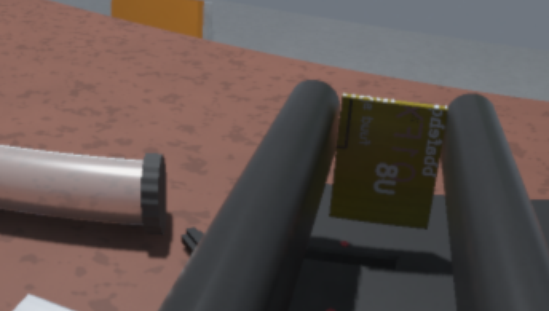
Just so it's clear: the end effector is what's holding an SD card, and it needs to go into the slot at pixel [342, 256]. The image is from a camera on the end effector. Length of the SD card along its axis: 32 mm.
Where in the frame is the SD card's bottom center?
(378,222)

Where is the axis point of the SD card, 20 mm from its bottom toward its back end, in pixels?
(388,149)

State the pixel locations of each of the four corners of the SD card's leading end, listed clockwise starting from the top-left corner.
(329,213), (427,225), (427,229), (328,217)

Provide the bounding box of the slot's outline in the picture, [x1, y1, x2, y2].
[286, 244, 397, 267]

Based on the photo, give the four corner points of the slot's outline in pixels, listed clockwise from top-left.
(289,244), (397,257), (396,267), (286,254)

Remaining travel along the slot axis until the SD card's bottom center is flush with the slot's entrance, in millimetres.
7.2 mm

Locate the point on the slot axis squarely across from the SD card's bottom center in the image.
(343,233)

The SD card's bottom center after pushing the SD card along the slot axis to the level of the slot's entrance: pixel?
(375,245)

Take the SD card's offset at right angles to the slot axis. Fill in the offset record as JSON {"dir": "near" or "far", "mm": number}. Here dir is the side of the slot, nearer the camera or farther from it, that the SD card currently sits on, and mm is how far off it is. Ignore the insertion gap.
{"dir": "far", "mm": 6.3}

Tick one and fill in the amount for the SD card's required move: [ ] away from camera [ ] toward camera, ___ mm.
Toward camera, 6.3 mm

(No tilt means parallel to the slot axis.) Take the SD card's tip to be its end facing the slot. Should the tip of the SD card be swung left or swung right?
It should be swung right.

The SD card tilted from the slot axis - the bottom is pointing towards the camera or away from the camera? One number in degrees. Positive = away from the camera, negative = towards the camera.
-2

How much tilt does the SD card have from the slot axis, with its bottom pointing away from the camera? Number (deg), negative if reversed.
-2
